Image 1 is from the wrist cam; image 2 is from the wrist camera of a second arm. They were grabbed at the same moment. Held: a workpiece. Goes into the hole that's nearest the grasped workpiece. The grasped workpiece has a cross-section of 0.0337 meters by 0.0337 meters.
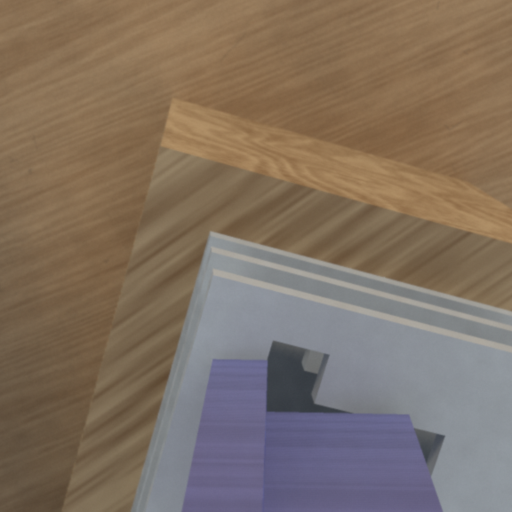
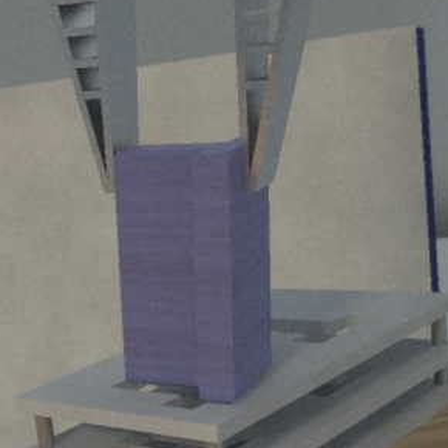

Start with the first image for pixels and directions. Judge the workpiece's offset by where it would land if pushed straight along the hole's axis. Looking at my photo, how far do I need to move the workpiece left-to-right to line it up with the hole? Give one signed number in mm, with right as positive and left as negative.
+4.9 mm
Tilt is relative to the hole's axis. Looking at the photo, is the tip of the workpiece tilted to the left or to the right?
To the right.
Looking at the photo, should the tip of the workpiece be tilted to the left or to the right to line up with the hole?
To the left.
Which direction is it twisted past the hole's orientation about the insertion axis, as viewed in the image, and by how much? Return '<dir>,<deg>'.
counterclockwise,15
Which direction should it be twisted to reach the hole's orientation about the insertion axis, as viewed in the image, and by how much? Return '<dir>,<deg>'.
clockwise,15
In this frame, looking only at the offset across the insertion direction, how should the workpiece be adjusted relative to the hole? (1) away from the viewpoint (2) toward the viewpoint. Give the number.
1
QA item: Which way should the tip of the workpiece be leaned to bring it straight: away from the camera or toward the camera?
The tip should be leaned 3° toward the camera.
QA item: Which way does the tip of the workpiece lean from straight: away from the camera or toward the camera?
The tip leans 3° away from the camera.
